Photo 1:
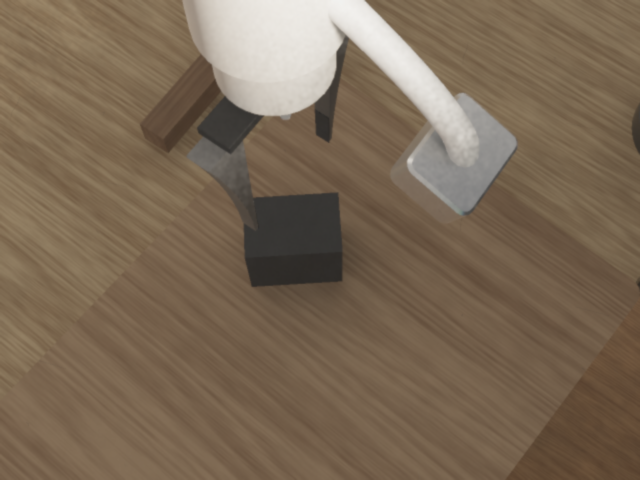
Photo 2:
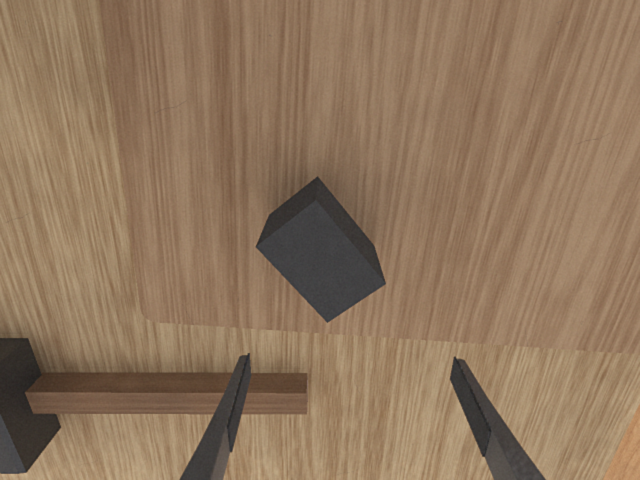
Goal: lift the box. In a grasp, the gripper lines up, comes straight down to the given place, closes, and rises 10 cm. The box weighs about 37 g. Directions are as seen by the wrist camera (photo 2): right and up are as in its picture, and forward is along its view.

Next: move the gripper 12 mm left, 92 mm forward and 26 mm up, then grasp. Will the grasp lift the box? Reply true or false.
false
